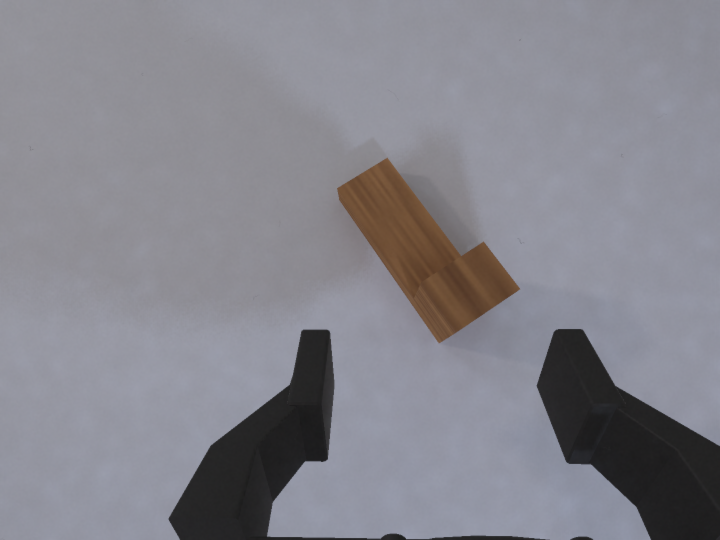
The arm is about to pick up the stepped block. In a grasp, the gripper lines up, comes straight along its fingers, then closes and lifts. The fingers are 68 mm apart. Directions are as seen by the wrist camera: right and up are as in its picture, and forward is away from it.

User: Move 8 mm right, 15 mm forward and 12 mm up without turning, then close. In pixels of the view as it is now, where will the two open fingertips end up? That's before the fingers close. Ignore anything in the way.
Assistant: (356, 316) and (548, 316)

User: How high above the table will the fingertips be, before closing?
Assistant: 47 mm

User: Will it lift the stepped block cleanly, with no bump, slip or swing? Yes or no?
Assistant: No

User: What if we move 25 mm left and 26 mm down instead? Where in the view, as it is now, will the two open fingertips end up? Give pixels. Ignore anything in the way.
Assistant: (256, 439) and (467, 441)

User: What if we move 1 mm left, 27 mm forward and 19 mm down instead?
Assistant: (333, 394) and (510, 395)

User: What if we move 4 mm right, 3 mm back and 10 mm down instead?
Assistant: (343, 391) and (559, 392)

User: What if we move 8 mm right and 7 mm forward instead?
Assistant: (356, 354) and (558, 355)

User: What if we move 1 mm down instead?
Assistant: (332, 360) and (544, 361)

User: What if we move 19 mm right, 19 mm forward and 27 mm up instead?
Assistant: (388, 276) and (574, 275)

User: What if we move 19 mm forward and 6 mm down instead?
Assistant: (335, 364) and (521, 364)
